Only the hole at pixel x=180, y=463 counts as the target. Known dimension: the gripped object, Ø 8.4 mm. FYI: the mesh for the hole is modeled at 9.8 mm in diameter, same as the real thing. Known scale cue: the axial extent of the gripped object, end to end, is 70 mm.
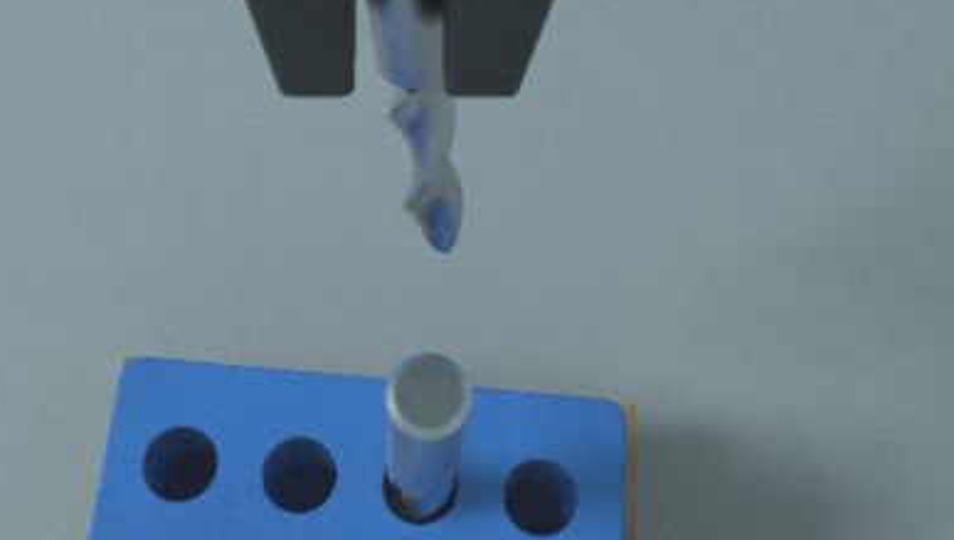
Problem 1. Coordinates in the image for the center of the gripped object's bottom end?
(435, 229)

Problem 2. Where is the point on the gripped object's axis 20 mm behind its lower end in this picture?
(424, 150)

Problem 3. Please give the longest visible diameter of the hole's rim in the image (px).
78

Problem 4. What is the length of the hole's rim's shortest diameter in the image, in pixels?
71

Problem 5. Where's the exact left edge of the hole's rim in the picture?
(144, 472)

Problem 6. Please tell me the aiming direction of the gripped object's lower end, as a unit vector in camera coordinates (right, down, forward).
[0.07, 0.58, 0.81]

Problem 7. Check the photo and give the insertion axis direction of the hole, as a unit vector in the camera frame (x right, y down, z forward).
[-0.02, 0.44, 0.90]

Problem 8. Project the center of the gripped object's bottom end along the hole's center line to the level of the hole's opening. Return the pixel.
(433, 250)

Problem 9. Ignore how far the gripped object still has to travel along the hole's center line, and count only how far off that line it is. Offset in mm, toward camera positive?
-20.4 mm

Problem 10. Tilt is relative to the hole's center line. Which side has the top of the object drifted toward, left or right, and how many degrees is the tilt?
Left, 3°

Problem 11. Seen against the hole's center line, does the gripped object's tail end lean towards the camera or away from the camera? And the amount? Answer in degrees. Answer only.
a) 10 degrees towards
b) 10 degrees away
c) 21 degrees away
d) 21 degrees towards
b

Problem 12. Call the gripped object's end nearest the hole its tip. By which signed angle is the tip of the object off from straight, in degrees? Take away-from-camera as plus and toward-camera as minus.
-10°

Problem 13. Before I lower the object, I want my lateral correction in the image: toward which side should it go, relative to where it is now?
The left.

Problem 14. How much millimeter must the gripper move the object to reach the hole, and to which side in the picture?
40.0 mm to the left
